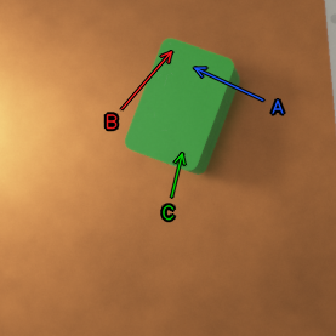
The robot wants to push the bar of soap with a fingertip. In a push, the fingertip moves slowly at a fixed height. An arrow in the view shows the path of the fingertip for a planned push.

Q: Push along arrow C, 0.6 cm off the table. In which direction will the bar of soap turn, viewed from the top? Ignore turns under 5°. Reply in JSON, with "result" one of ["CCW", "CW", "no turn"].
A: {"result": "no turn"}
